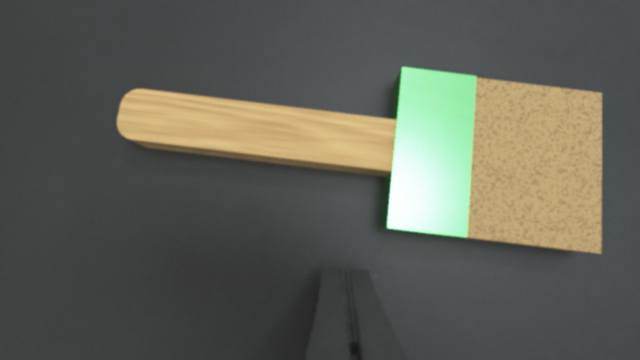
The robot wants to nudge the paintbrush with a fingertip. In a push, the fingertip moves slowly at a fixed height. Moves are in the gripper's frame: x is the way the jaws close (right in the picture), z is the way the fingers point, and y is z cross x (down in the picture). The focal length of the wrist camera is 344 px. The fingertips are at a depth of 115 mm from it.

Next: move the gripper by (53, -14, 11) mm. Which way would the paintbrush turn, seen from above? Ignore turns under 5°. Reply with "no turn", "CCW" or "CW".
CCW

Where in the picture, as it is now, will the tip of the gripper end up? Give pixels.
(496, 219)

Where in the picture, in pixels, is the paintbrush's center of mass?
(409, 151)
